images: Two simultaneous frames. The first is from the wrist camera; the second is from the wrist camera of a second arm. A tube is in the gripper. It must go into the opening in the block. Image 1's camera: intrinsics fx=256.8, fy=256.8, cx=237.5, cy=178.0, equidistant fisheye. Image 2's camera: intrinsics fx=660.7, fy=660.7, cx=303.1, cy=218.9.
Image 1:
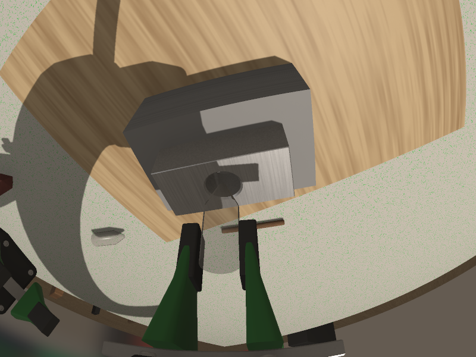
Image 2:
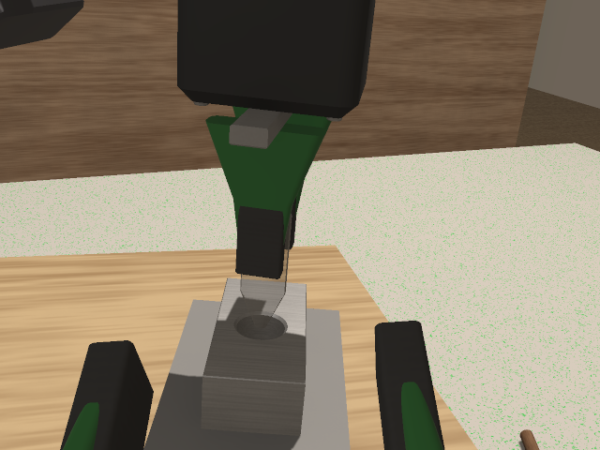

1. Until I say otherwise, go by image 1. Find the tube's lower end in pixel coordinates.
[222, 186]
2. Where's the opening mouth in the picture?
[223, 186]
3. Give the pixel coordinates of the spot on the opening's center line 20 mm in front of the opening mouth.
[222, 214]
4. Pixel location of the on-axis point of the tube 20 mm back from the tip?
[221, 214]
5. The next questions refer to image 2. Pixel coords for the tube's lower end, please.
[260, 325]
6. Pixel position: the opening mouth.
[260, 325]
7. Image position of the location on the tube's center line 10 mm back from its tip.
[262, 303]
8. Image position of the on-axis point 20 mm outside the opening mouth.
[263, 280]
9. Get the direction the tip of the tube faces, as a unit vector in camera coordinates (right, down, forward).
[-0.08, 0.92, 0.38]
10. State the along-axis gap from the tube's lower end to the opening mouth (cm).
0.02
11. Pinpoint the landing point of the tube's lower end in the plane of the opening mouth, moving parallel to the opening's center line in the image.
[260, 325]
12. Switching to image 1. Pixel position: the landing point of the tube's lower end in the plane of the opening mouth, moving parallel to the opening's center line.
[222, 186]
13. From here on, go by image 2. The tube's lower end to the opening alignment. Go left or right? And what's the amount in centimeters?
0.01 cm right
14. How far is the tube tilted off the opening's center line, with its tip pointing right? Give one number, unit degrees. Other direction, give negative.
0.0
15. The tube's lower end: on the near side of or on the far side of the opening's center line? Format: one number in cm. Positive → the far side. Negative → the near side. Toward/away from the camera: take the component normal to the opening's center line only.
-0.04
